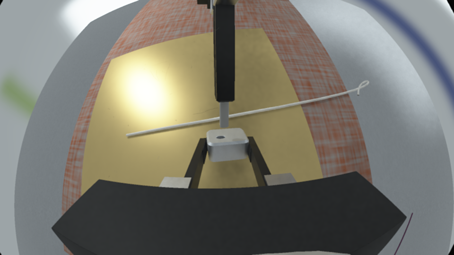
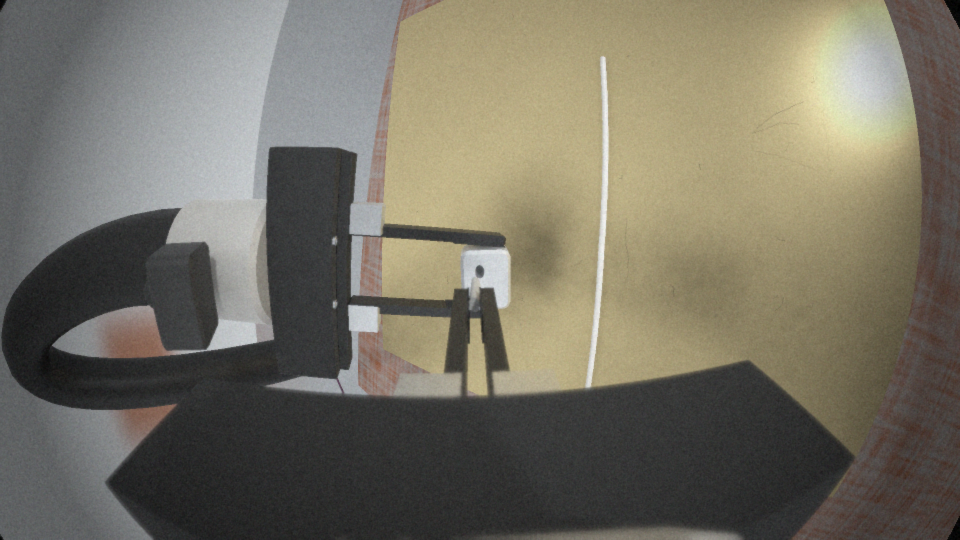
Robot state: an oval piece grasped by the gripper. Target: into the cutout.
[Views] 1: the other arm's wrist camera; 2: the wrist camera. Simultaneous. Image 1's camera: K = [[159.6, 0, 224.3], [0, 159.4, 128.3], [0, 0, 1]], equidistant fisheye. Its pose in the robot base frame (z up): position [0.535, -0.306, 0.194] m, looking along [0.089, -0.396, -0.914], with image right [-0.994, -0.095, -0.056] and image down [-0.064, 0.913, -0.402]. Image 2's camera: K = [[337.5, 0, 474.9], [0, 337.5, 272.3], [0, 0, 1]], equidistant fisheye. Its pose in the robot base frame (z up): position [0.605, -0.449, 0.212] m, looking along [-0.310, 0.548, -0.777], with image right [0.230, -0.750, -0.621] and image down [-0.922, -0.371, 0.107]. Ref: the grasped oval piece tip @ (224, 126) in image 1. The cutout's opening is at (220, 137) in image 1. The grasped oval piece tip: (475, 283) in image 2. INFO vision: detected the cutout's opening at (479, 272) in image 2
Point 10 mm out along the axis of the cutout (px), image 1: (220, 126)
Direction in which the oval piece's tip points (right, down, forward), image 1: [0.00, 0.88, 0.47]
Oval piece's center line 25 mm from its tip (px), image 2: (474, 302)
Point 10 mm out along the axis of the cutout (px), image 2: (480, 277)
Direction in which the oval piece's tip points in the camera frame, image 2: [0.02, -0.30, 0.95]
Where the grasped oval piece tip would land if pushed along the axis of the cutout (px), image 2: (475, 276)
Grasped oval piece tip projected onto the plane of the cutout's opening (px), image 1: (224, 138)
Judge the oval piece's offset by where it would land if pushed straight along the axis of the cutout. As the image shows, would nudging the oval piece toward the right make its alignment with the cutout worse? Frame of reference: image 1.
Yes
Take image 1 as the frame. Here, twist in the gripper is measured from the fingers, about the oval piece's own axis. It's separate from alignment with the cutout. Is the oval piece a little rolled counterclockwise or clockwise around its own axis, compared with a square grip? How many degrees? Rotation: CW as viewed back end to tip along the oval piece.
Counterclockwise, 8 degrees
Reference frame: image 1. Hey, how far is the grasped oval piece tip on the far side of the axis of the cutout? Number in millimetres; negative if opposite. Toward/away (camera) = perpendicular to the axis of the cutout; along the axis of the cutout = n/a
-2.0
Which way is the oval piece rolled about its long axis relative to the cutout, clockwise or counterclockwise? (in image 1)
Counterclockwise
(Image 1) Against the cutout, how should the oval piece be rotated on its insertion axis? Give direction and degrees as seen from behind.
Clockwise 8°
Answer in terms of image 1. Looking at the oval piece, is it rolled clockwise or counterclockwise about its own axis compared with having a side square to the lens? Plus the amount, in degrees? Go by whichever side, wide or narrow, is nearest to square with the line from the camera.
Hard to tell from this view: somewhere between 6 degrees counterclockwise and 58 degrees counterclockwise. A closer look or another angle would help.
